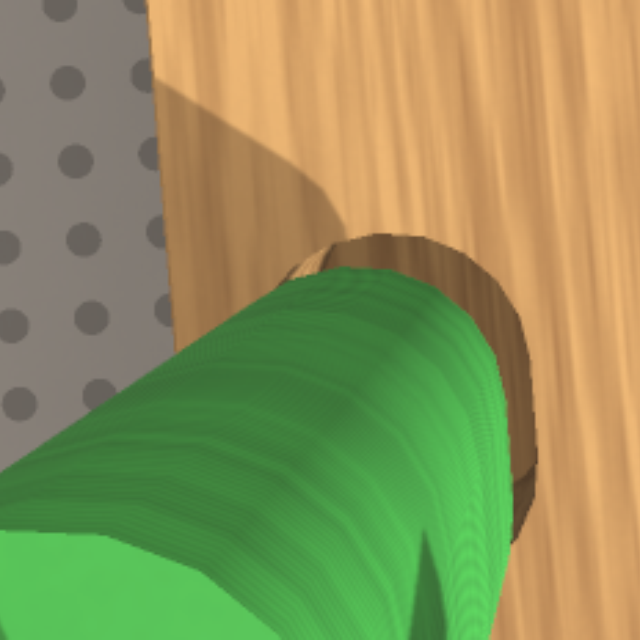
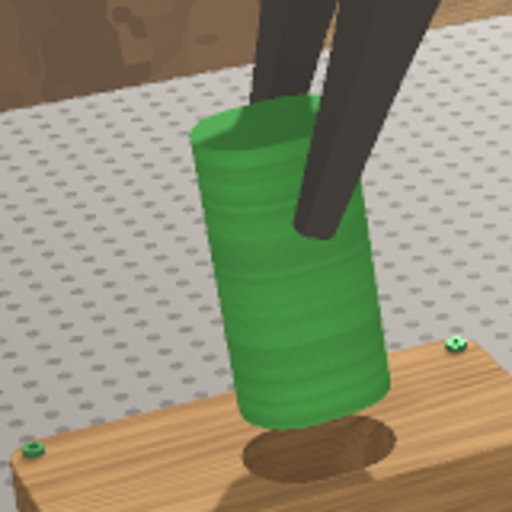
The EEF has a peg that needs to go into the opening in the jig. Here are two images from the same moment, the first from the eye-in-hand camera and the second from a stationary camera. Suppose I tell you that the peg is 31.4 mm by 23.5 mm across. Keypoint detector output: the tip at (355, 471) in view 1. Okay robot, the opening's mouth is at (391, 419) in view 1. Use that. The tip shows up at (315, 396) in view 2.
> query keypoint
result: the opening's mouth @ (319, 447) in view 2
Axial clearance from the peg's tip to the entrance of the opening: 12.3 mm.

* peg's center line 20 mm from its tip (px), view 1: (292, 566)
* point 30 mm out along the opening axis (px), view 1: (288, 569)
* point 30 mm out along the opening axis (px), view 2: (308, 318)
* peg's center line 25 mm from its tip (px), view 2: (297, 285)
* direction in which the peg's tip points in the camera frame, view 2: [0.06, 0.88, 0.47]
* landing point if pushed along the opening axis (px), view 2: (319, 447)
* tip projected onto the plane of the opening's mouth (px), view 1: (390, 419)

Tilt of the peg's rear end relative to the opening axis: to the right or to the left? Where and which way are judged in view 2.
left

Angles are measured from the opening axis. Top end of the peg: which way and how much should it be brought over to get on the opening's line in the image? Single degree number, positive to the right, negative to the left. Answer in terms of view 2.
4°

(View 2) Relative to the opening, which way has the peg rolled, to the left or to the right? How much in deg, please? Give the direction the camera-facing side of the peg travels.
0°

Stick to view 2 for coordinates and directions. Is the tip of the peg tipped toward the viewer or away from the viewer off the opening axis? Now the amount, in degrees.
2° toward

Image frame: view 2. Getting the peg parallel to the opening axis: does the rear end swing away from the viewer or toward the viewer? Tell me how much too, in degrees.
2° toward

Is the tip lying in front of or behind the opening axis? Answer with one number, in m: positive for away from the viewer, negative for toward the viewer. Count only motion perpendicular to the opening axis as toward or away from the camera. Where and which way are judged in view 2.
0.000
